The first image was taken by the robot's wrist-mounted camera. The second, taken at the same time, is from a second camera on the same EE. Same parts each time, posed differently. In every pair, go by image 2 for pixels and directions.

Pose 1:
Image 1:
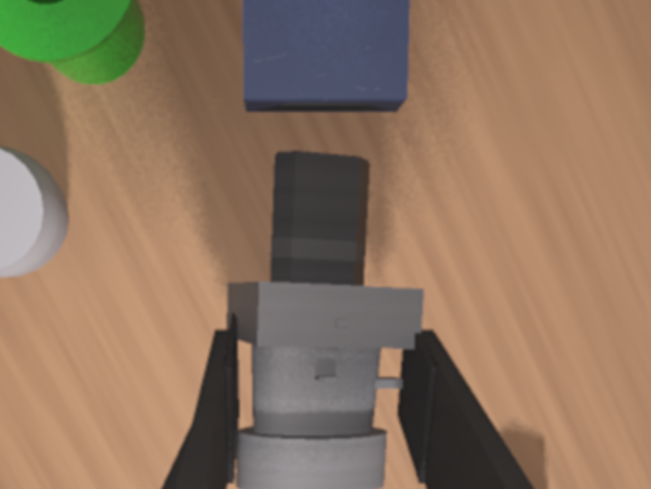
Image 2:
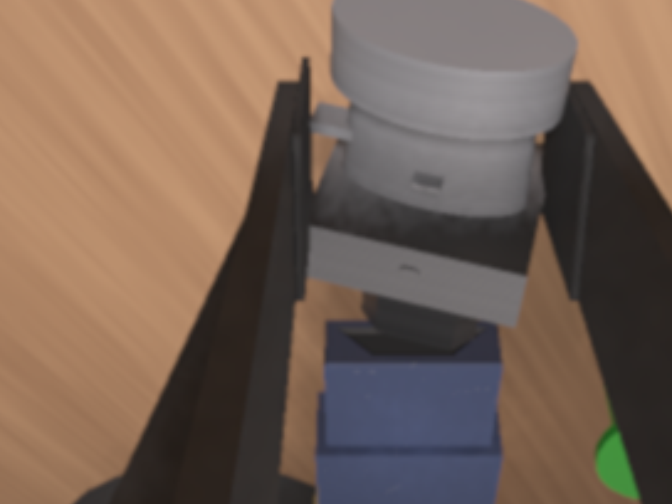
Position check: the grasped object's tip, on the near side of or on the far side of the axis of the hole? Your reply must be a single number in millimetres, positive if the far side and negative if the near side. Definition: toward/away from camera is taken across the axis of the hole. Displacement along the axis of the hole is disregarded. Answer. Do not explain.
-6
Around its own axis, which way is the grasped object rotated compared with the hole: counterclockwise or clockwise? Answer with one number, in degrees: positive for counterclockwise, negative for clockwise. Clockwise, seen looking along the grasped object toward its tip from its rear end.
-16
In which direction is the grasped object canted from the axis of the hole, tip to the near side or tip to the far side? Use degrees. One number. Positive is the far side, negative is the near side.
1
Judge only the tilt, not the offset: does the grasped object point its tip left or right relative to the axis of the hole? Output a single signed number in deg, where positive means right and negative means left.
-2
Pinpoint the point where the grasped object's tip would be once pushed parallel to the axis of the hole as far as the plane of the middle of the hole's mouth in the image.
(412, 369)
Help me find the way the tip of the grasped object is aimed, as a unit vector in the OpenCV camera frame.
[-0.04, 0.71, 0.70]

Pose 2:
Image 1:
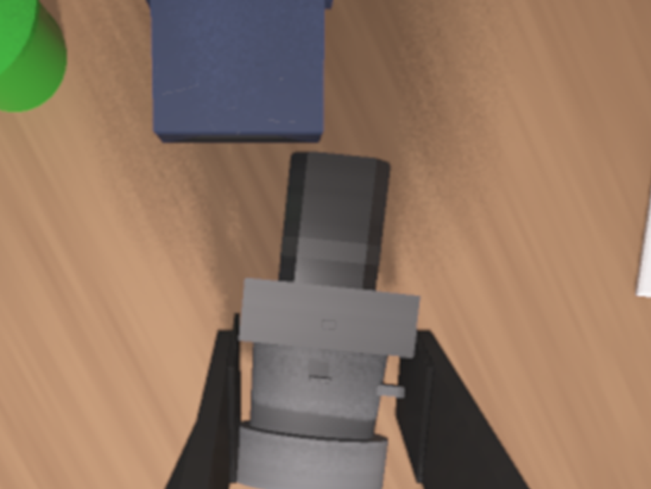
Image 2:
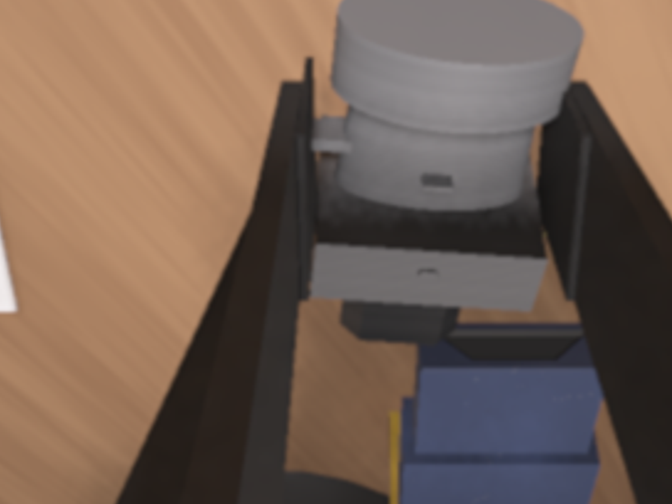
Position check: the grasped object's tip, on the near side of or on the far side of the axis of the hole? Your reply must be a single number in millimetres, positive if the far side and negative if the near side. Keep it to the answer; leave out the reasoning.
-3
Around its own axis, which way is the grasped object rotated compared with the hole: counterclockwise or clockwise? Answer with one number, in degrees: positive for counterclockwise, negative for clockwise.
0
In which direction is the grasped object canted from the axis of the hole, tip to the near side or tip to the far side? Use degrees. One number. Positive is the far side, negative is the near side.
-1
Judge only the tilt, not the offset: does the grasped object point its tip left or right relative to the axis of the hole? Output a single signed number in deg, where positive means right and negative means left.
-6
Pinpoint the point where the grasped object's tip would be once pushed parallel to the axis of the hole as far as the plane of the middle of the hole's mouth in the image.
(396, 347)
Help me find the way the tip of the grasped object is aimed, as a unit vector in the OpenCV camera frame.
[-0.10, 0.72, 0.68]

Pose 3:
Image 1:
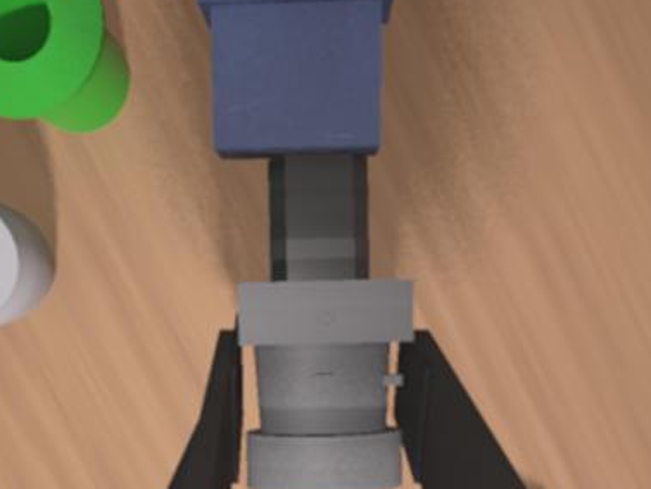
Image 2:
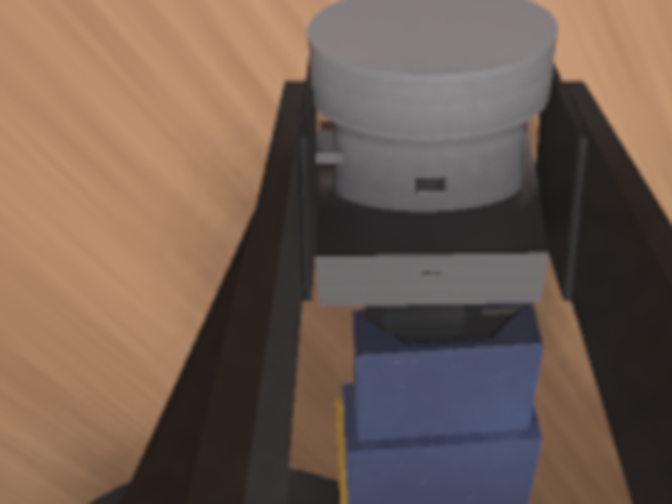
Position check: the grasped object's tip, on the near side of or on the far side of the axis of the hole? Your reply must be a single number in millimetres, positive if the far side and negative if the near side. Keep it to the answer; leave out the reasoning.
-1
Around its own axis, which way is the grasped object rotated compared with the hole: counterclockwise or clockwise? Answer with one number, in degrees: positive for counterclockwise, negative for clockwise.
-4
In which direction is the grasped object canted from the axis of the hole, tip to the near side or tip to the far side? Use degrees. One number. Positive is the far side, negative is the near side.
2
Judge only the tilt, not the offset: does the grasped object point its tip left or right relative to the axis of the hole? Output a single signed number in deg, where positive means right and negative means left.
1
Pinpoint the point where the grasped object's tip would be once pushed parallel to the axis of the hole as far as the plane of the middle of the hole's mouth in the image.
(422, 328)
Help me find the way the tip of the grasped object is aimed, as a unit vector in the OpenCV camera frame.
[0.03, 0.69, 0.72]

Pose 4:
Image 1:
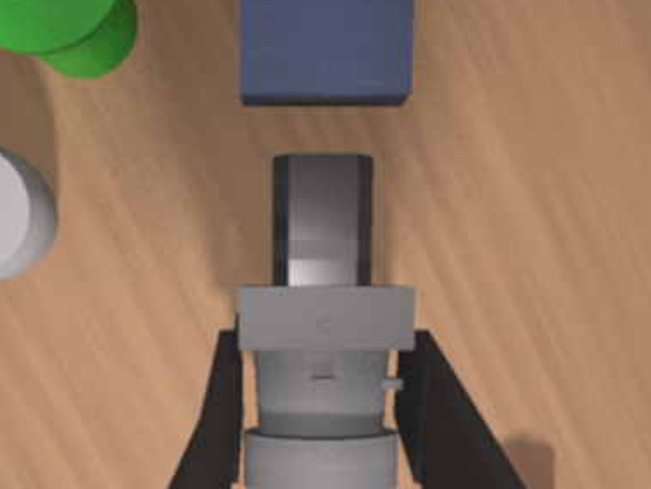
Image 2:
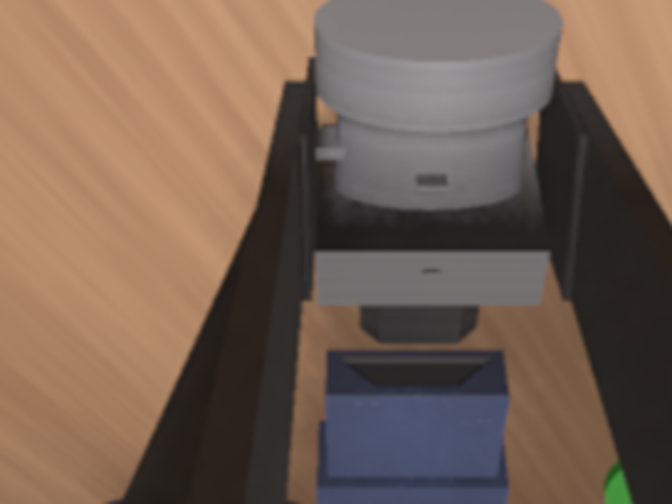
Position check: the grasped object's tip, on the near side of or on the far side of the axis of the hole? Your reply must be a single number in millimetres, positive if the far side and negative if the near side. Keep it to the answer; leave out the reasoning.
0
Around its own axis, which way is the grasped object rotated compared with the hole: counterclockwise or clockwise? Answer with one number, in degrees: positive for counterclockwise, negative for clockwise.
0
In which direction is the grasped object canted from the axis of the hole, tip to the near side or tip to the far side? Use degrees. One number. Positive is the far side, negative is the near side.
0
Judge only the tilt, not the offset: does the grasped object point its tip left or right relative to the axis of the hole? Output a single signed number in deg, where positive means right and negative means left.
0
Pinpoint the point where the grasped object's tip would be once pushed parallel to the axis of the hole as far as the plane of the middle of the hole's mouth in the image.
(416, 371)
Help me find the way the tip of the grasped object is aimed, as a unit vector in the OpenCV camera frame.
[0.00, 0.73, 0.68]
